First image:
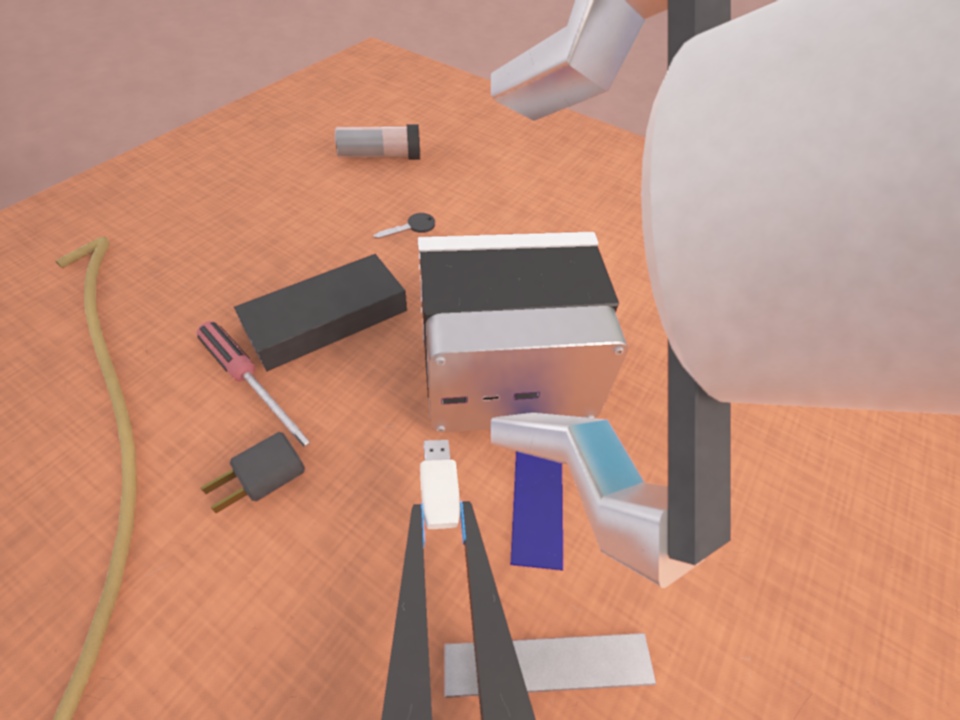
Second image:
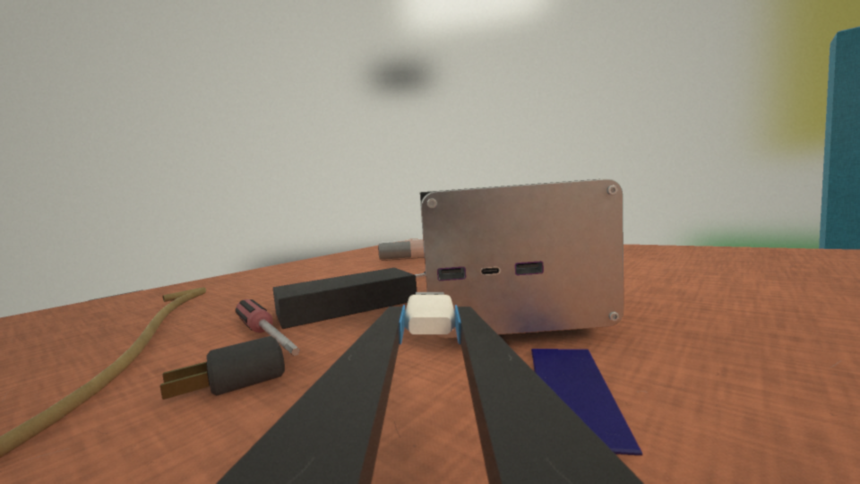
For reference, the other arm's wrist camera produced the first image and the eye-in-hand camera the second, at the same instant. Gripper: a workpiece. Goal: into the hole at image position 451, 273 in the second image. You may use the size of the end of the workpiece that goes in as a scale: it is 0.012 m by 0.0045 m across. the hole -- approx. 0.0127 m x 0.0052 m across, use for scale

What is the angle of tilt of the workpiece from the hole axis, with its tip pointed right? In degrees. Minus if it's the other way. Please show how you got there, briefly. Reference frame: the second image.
Tip at (429, 297)
30 mm back along its center line: (429, 315)
If it were straight, that would be at (429, 320)
The difference has a component of 0.1 px right
At about 2.87 px/mm, that's 0.1 / 2.87 = 0.0 mm
Its tail end leans asin(0.0 / 30) = 0° that way
Answer: 0

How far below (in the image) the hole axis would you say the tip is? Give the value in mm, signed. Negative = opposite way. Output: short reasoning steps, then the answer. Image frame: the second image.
Tip at (429, 297), hole at (451, 273)
Gap along the axis ≈ 20.4 mm
Pushed straight in, it lands at (429, 285)
Its miss has a component of 12.0 px toward the bottom of the picture
Scale that way ≈ 2.03 px/mm
Offset = 12.0 / 2.03 = 5.9 mm
Answer: +5.9

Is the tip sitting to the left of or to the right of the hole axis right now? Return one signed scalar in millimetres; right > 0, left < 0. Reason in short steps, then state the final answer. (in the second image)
Tip at (429, 297), hole at (451, 273)
Gap along the axis ≈ 20.4 mm
Pushed straight in, it lands at (429, 285)
Its miss has a component of 21.7 px left
Scale that way ≈ 2.07 px/mm
Offset = 21.7 / 2.07 = 10.5 mm
Answer: -10.5

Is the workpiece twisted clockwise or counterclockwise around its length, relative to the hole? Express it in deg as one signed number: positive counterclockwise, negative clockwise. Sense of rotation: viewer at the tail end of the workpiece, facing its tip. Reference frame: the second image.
-4

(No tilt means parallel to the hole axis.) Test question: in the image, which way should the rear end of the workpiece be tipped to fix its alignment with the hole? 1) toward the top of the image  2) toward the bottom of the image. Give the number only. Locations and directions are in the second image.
2

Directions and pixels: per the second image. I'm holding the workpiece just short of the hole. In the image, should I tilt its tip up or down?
Up

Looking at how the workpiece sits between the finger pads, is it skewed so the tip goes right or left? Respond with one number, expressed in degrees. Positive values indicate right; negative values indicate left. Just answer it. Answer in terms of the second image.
0

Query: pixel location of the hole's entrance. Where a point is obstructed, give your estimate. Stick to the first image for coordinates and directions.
(454, 400)

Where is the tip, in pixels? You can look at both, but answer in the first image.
(435, 442)

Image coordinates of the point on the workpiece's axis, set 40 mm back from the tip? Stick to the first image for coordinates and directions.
(442, 519)

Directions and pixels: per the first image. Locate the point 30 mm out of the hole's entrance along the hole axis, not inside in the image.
(460, 453)

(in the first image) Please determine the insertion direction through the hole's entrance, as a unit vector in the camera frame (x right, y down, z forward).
[-0.11, -0.79, 0.60]

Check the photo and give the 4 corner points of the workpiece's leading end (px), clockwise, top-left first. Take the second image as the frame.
(415, 291), (443, 291), (443, 302), (415, 302)

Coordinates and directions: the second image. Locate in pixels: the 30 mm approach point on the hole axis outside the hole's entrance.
(455, 289)

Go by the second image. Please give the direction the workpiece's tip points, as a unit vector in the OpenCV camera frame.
[0.00, -0.06, 1.00]

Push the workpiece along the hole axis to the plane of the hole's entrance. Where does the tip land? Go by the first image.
(433, 407)

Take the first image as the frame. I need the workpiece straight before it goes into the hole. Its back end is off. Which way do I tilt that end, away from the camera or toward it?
Away from the camera.

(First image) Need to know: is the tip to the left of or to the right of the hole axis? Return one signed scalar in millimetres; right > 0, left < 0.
-11.1

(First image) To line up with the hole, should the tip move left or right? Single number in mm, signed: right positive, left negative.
+11.1
